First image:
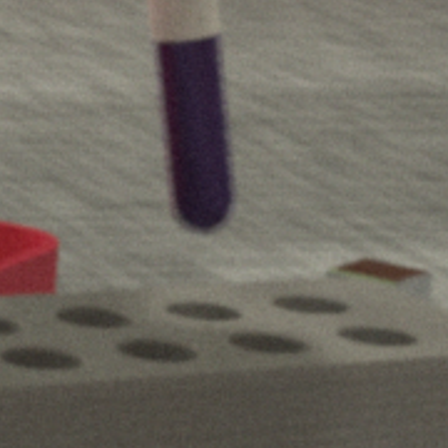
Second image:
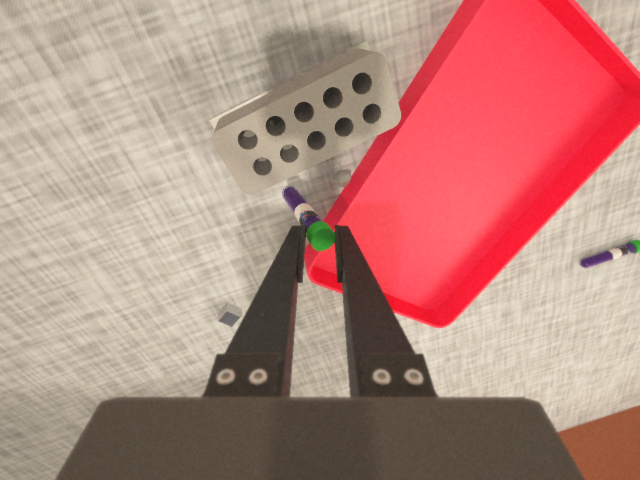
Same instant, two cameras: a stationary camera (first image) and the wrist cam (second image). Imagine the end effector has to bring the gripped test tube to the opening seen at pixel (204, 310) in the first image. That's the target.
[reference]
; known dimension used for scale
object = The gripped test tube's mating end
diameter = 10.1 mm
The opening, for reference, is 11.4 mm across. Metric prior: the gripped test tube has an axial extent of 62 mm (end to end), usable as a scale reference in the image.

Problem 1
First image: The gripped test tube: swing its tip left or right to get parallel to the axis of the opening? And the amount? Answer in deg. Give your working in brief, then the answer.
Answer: Tip at (206, 233)
30 mm back along its center line: (186, 36)
If it were straight, that would be at (224, 35)
The difference has a component of 37.9 px left
At about 6.78 px/mm, that's 37.9 / 6.78 = 5.6 mm
Its back end leans asin(5.6 / 30) = 11° that way, so its tip points right
Answer: 11° left
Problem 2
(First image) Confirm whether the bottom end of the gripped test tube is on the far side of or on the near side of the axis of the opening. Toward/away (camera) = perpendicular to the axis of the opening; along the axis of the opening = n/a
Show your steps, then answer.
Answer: The first image: tip at (206, 233), opening at (204, 310)
The second image: tip at (287, 190), opening at (289, 153)
Let g be the gap along the axis, d the offset away from the first image's camera, and s the offset to the right in the first image
s ≈ -0.7 mm
In the first image it looks 11.5 mm out along the axis: 0.97 g + 0.24 d = 11.5
In the second image it looks 20.9 mm out along the axis: 0.31 g + 0.88 d - 0.36 s = 20.9
Solving: g = 6.6 mm, d = 21.1 mm
Answer: Far side
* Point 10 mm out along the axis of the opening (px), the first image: (210, 242)
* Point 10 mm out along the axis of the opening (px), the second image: (290, 159)
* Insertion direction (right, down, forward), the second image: [-0.17, -0.52, 0.84]
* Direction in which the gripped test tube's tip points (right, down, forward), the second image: [-0.35, -0.50, 0.80]
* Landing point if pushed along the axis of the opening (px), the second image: (287, 186)
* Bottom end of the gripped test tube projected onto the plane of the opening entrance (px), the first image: (202, 276)
